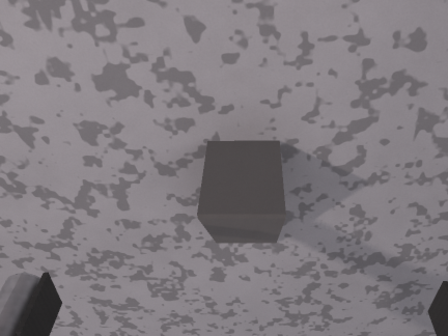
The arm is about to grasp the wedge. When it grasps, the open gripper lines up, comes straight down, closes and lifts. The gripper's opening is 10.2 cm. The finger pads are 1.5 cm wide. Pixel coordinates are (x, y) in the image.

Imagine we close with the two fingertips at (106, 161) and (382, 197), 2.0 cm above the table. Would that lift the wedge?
Yes.
